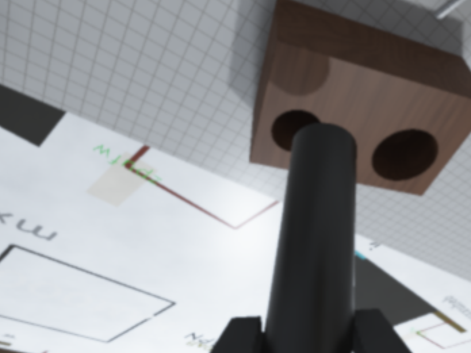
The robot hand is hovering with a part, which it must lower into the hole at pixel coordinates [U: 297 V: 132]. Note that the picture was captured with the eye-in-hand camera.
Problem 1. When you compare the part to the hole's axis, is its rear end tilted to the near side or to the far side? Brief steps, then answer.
If it were straight, the part would be seen about 39° from end-on
It's seen about 45° from end-on
Its rear end leans 45 - 39 = 6° to the far side, so its leading end points to the near side
=> Far side

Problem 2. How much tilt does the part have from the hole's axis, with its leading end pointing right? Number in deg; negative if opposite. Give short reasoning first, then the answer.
Leading end at [324, 147]
50 mm back along its center line: [313, 276]
If it were straight, that would be at [338, 267]
The difference has a component of 25.5 px left
At about 3.63 px/mm, that's 25.5 / 3.63 = 7.0 mm
Its rear end leans asin(7.0 / 50) = 8° that way, so its leading end points right
=> +8

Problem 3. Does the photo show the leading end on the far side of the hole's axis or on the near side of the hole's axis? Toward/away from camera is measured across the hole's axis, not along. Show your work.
Leading end at [324, 147], hole at [297, 132]
Gap along the axis ≈ 31.6 mm
Pushed straight in, it lands at [318, 98]
Its miss has a component of 32.7 px to the near side
Scale that way ≈ 2.04 px/mm
Offset = 32.7 / 2.04 = 16.0 mm
=> Near side
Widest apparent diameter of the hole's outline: 53 px
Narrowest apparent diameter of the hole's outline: 43 px
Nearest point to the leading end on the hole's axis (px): [299, 182]
